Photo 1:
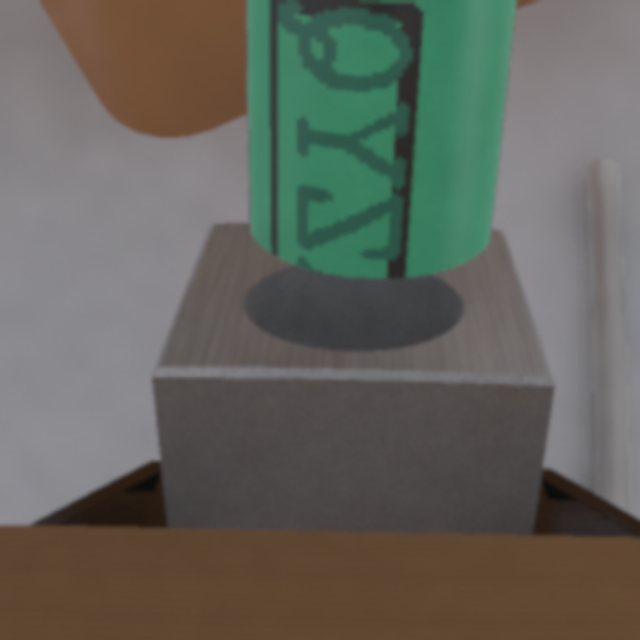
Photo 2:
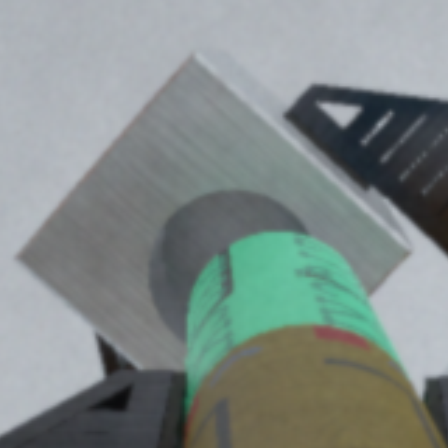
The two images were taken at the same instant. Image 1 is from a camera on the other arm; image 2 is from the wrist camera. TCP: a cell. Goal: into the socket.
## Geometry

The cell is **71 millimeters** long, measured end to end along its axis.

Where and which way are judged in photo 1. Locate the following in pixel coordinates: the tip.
(370, 225)
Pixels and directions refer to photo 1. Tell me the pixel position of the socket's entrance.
(354, 300)
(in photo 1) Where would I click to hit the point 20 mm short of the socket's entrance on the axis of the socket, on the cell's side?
(359, 101)
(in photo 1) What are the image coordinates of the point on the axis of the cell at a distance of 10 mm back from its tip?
(375, 118)
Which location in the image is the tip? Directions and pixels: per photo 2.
(277, 319)
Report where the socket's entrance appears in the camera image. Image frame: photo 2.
(233, 275)
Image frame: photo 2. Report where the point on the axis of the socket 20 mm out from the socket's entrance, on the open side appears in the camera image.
(225, 307)
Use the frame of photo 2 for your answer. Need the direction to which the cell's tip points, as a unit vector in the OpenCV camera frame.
[-0.12, -0.35, 0.93]
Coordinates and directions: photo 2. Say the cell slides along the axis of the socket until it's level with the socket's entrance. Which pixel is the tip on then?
(278, 301)
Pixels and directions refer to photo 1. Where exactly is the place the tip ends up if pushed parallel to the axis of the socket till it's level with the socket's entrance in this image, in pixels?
(366, 330)
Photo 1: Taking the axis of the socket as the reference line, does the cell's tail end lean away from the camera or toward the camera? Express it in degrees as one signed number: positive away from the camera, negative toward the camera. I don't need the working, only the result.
-5
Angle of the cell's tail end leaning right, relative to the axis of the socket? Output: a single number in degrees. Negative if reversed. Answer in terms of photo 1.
1
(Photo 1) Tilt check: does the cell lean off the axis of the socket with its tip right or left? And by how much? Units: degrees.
left, 1°
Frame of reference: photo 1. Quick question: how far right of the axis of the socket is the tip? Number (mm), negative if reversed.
1
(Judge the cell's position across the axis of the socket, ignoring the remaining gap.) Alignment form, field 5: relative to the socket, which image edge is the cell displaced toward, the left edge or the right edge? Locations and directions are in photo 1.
Right edge
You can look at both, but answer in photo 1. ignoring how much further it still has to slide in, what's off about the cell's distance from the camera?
it's too close
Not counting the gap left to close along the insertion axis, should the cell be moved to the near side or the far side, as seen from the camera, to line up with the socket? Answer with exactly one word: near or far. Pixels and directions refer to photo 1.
far
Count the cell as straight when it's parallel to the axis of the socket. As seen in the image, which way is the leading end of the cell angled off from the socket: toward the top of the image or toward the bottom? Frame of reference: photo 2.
top
